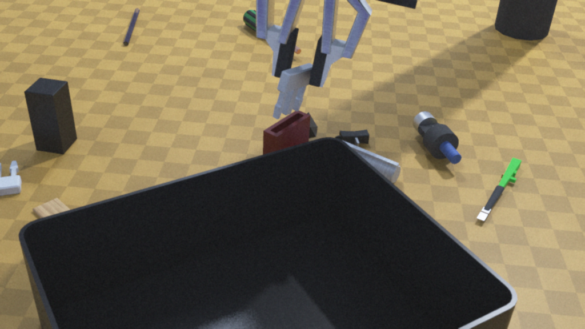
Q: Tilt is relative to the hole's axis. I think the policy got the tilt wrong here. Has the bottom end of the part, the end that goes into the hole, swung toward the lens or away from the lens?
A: toward

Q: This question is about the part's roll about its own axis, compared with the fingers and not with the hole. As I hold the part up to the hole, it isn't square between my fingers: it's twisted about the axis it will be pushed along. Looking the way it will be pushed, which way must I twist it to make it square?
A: Counterclockwise

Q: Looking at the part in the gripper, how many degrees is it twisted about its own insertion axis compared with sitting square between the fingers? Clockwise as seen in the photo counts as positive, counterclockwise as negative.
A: 24°

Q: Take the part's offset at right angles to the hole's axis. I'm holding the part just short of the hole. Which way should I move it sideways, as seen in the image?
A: Right.

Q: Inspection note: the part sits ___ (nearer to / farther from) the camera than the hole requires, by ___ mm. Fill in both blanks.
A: Farther from, 3 mm

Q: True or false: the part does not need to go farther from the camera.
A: True

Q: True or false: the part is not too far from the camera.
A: False

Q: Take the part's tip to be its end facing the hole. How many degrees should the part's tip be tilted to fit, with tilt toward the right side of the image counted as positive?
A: 13°
